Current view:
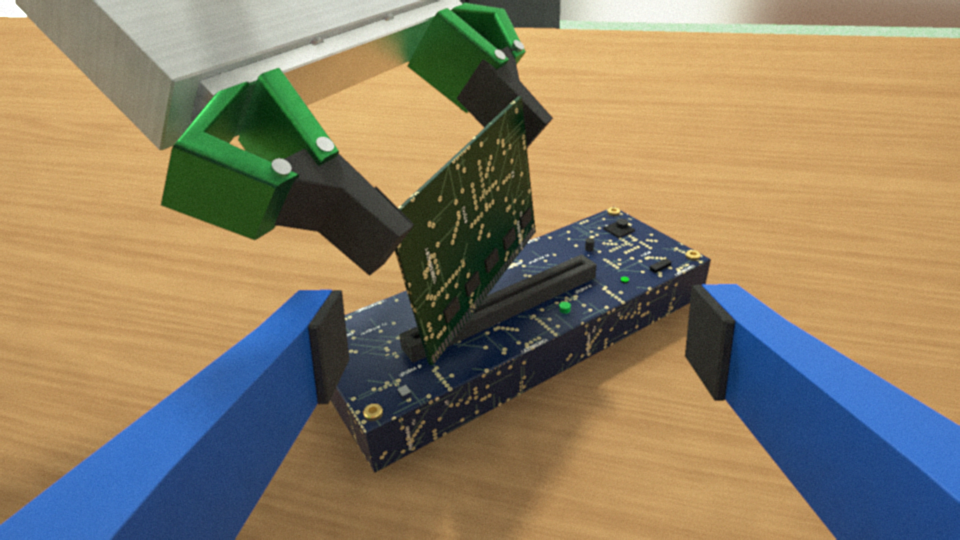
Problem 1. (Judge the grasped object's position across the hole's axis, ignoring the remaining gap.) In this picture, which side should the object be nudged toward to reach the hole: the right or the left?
It should be nudged toward the right.
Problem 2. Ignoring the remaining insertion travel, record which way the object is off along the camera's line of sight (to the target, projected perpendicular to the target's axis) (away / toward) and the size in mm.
Toward, 4 mm
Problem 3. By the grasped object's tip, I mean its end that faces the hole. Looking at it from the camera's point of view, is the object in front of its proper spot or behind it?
front
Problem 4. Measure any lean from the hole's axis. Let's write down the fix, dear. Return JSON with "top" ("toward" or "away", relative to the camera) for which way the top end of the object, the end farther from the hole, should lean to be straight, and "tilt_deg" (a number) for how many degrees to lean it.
{"top": "away", "tilt_deg": 5}
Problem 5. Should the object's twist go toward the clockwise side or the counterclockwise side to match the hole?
clockwise
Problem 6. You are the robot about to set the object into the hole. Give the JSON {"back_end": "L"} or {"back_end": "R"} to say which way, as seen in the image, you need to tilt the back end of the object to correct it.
{"back_end": "R"}
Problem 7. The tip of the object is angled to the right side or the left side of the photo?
It is angled to the right side.
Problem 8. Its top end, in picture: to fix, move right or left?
right
